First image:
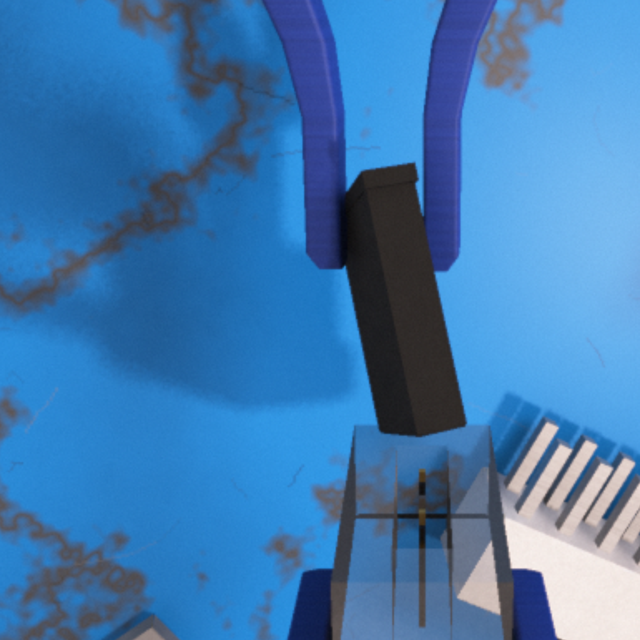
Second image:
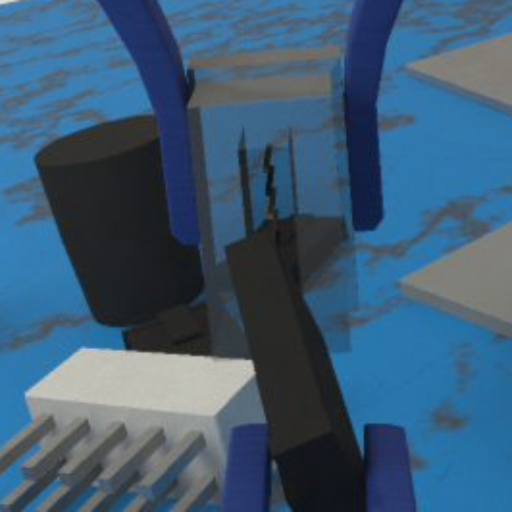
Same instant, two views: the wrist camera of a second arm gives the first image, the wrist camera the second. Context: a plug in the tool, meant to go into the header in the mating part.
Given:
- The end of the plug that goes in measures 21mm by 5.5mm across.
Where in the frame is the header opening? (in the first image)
(422, 492)
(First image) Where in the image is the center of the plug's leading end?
(419, 430)
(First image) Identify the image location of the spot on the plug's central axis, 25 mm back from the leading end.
(375, 219)
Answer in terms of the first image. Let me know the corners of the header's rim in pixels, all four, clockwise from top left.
(397, 445), (447, 445), (452, 548), (391, 548)
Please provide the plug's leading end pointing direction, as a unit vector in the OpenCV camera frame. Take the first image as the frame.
[0.21, 0.97, -0.12]
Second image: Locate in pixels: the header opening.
(270, 233)
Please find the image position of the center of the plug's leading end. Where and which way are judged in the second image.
(275, 292)
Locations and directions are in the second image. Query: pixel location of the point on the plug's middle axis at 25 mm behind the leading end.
(328, 473)
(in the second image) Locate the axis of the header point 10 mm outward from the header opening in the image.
(267, 266)
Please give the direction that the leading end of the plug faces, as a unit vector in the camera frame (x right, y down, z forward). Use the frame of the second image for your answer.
[-0.23, -0.54, 0.81]
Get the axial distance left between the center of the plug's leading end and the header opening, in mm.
4.6 mm
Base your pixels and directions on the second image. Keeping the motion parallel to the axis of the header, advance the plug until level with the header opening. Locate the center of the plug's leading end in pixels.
(277, 276)
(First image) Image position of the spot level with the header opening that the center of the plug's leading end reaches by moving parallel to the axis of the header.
(419, 466)
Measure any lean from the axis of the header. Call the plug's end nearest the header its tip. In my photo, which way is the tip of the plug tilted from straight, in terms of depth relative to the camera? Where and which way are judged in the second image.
Toward the camera
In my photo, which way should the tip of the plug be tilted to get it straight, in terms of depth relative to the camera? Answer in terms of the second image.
Away from the camera
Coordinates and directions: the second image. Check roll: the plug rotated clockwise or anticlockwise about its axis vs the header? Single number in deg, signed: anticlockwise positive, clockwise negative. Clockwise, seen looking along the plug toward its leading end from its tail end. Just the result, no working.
16
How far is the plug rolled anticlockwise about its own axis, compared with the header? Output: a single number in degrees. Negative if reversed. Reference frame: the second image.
16
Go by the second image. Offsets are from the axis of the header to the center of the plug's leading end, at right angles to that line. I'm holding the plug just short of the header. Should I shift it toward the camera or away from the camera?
I should shift it toward the camera.
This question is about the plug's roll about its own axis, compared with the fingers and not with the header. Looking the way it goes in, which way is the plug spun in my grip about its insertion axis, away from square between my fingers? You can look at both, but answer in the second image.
Counterclockwise
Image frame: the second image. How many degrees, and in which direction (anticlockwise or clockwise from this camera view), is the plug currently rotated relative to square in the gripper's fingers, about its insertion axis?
18°, anticlockwise
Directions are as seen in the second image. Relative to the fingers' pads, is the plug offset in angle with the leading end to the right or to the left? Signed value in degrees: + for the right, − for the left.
-14
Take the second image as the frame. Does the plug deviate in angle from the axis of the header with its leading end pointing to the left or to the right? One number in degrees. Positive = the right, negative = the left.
-16
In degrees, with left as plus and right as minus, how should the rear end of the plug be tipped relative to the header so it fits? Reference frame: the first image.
-12°
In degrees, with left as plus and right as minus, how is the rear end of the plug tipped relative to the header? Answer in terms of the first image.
+12°
